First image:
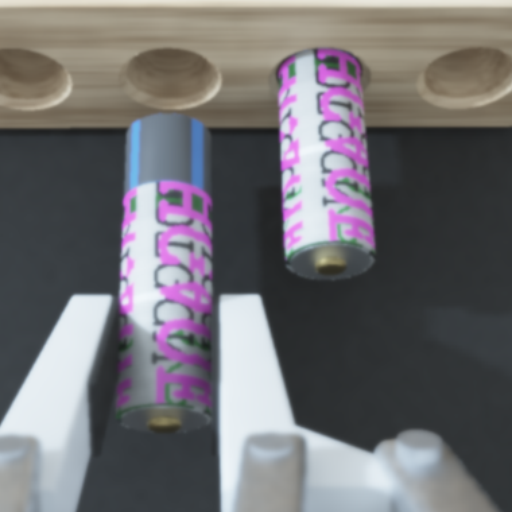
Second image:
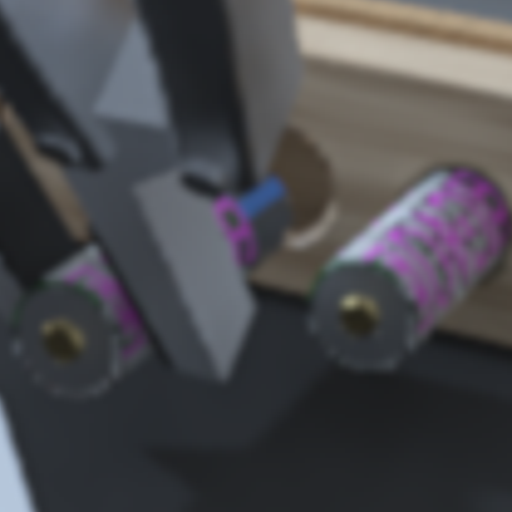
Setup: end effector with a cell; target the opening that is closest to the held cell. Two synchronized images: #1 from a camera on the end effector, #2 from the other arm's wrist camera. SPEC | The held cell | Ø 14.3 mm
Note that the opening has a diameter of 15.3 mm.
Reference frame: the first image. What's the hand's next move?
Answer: It's lined up and straight, so slide it straight in.
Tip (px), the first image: [168, 135]
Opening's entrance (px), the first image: [170, 80]
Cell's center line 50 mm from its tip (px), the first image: [164, 420]
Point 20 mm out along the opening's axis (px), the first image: [168, 178]
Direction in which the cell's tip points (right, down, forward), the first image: [-0.01, -0.90, 0.44]
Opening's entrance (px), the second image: [277, 185]
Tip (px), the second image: [244, 210]
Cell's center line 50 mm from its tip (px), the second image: [65, 340]
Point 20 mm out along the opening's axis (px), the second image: [217, 229]
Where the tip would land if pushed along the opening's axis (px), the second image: [277, 186]
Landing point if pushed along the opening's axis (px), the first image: [169, 80]
